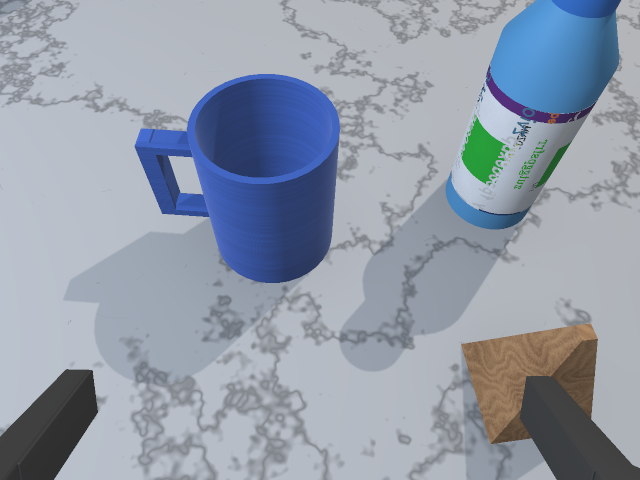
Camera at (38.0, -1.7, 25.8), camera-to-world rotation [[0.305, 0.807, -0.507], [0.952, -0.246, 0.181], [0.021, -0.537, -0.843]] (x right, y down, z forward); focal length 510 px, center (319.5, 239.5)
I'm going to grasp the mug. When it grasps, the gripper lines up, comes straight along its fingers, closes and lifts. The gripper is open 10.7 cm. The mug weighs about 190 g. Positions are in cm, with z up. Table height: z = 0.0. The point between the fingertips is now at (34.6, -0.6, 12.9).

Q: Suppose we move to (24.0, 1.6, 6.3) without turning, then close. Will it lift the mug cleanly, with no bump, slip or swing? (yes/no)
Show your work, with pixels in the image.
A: Open fingertips: (173, 202) and (399, 206)
Their height above the table: 6.3 cm
Way in: clear.
The fingers overlap it by 1.7 cm from their tips.
They only catch its edge, so the first finger pushes it aside.
Answer: no
